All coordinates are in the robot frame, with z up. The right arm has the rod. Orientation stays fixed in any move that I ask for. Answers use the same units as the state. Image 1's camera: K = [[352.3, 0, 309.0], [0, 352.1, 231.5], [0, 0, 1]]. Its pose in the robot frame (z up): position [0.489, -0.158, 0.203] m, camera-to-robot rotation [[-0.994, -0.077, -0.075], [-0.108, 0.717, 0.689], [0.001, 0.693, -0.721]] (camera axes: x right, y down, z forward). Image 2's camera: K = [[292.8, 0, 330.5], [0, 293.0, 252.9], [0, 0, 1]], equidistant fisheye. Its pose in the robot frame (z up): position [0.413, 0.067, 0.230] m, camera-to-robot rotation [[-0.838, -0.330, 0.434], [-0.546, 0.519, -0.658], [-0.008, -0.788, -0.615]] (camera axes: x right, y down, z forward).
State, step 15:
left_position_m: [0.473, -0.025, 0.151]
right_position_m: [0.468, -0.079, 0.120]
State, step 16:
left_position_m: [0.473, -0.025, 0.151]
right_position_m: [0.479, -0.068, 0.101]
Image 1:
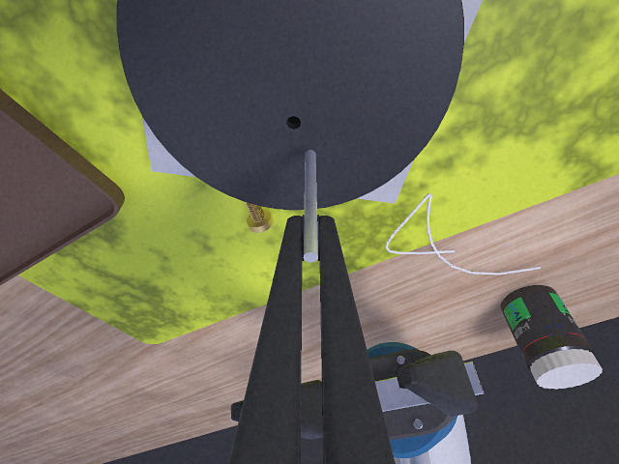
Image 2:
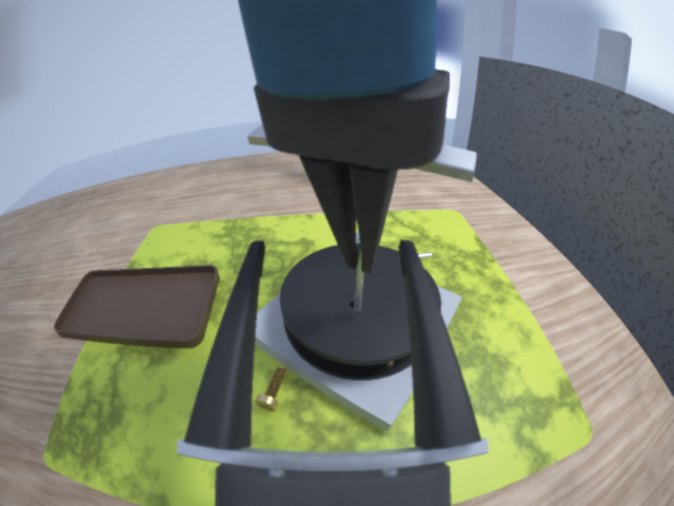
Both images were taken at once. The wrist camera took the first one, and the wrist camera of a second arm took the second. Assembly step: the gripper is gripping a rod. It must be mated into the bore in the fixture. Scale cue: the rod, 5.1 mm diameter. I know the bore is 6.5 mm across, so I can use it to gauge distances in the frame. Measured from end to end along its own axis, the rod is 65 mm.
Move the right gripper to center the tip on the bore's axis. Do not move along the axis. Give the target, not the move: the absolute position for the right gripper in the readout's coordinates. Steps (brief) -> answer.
Now at [0.479, -0.068, 0.101]
Move by [0.009, -0.010, 0.000]
x: 0.479 + 0.009 = 0.488
y: -0.068 - 0.010 = -0.078
z: 0.101 + 0.000 = 0.101
Answer: [0.488, -0.078, 0.101]
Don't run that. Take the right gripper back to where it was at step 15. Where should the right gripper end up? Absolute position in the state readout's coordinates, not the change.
[0.468, -0.079, 0.120]
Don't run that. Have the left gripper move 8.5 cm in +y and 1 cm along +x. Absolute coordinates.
[0.483, 0.060, 0.151]
